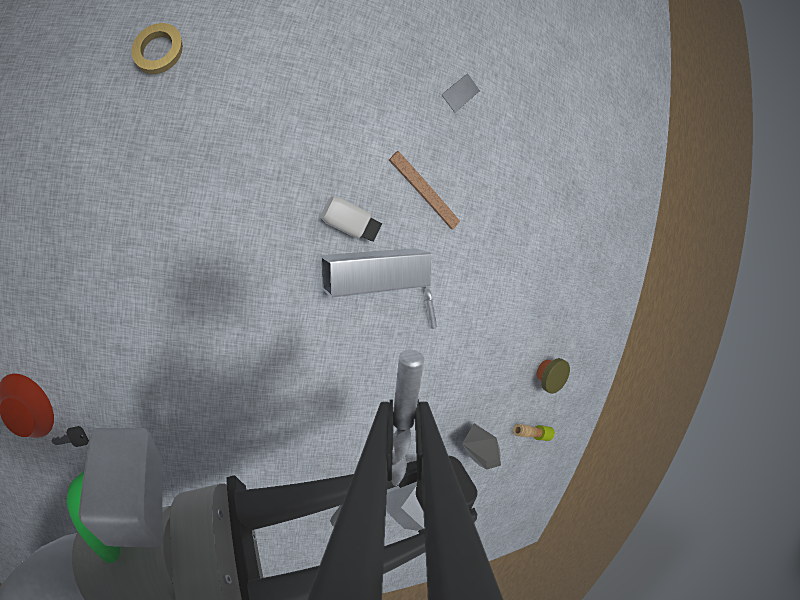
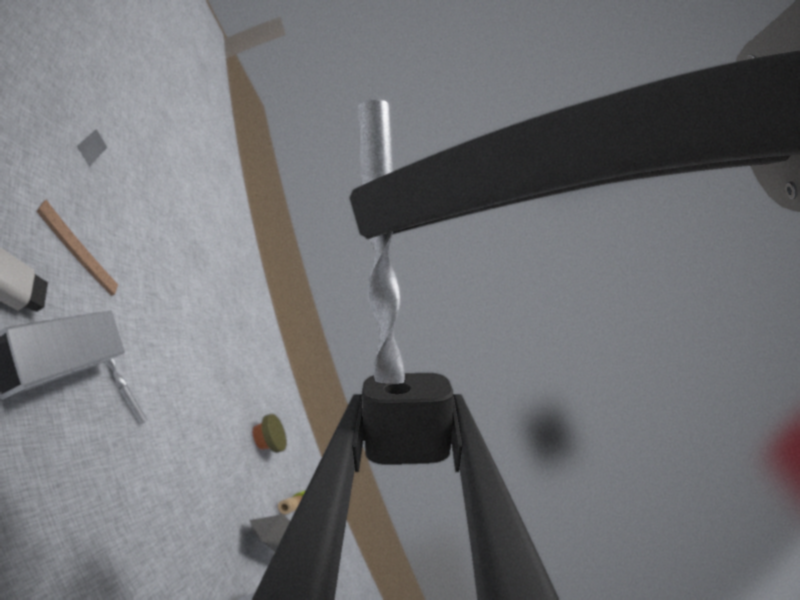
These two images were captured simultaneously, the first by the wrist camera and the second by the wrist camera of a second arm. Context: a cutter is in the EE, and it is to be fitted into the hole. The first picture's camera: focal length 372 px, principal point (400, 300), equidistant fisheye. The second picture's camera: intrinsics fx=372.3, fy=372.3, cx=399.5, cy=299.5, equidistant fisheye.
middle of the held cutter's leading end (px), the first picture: (395, 478)
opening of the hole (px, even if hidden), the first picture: (440, 478)
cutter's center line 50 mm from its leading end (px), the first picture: (406, 399)
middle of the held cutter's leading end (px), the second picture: (389, 381)
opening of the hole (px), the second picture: (397, 388)
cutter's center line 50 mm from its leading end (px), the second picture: (376, 174)
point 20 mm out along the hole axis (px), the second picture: (396, 326)
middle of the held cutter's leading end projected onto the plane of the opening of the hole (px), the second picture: (390, 422)
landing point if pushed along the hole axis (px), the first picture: (394, 490)
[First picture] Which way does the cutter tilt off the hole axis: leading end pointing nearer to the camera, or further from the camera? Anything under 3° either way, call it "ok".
nearer
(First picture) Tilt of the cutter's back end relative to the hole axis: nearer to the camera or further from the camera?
further
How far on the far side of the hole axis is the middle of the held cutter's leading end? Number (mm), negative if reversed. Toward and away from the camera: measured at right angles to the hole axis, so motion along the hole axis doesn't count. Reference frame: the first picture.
-9.0
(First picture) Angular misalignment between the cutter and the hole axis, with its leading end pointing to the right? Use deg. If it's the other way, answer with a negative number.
-3
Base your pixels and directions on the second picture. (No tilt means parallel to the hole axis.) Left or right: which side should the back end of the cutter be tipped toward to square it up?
Right
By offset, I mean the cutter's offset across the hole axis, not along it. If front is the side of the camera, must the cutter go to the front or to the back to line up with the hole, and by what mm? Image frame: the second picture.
To the back, 21.4 mm.
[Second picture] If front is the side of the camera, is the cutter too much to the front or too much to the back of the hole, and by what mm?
Too much to the front, 21.4 mm.
